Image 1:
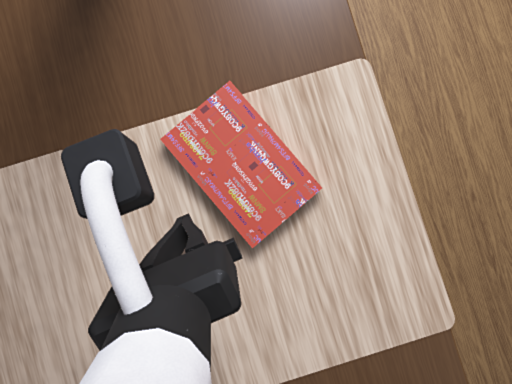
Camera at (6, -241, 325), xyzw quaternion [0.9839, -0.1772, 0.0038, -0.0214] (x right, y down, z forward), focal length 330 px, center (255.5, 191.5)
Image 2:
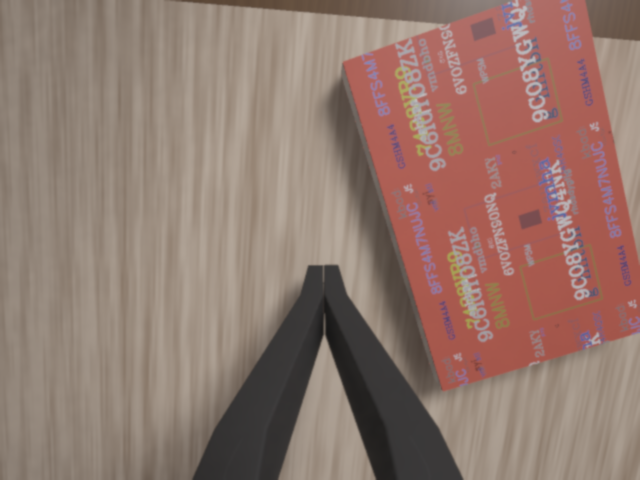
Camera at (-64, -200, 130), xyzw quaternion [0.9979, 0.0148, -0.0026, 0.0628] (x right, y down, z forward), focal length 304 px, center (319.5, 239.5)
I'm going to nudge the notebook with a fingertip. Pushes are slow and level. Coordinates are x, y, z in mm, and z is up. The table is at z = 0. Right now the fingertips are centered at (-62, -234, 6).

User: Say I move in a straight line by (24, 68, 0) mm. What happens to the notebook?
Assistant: It slides, and turns clockwise by about 15° (seen from above).

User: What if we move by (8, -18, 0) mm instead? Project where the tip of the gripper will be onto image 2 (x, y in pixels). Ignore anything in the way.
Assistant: (342, 325)
